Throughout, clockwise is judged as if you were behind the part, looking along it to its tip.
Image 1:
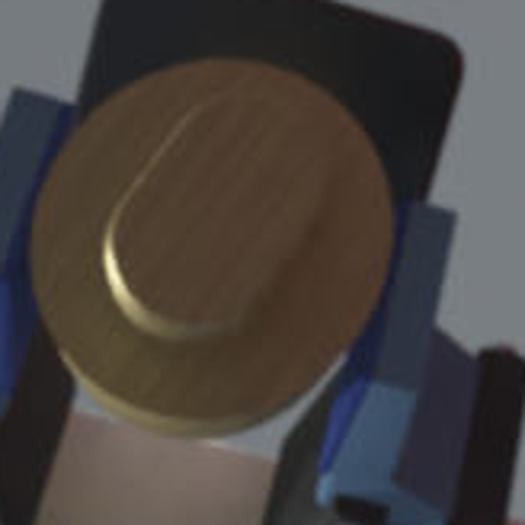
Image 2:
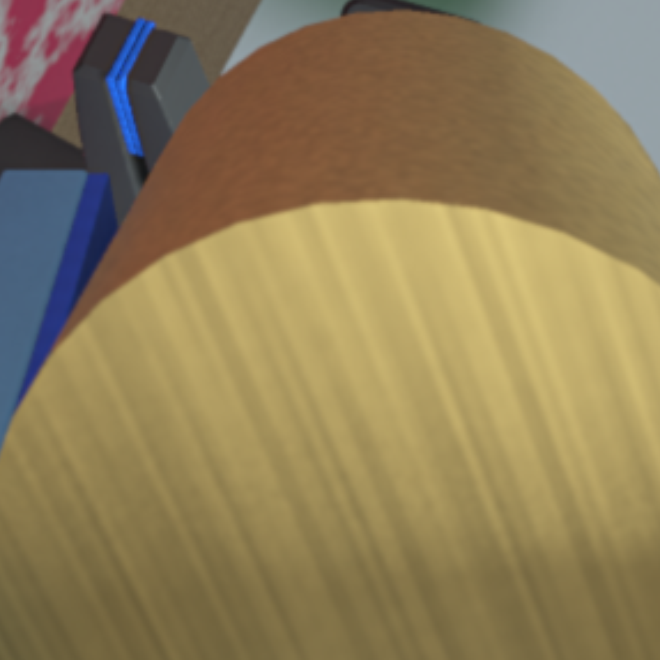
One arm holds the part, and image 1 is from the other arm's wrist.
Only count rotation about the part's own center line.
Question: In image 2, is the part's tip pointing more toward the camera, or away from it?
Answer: away

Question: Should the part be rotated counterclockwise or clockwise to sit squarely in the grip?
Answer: clockwise

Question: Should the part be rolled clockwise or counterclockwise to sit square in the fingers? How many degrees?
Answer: 20° clockwise
